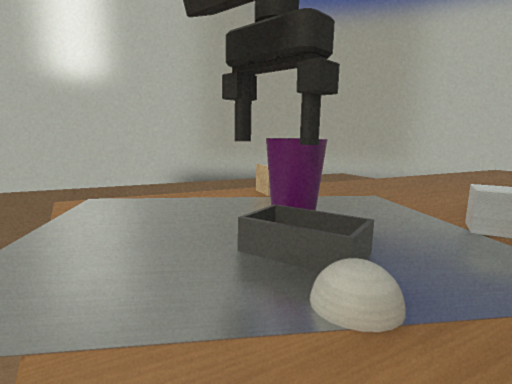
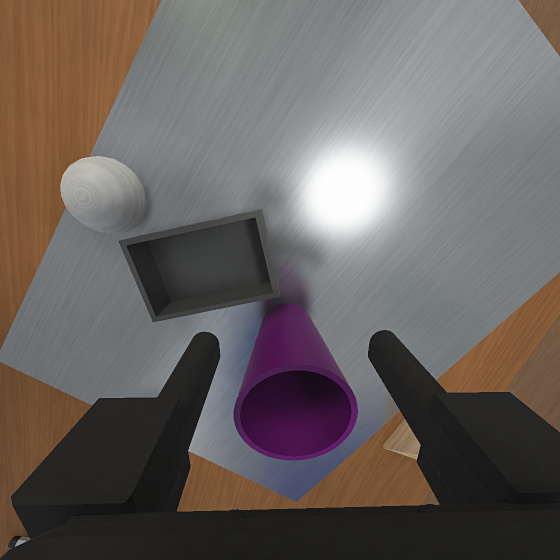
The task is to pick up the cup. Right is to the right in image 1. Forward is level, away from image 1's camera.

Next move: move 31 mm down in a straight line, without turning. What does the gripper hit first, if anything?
Nothing
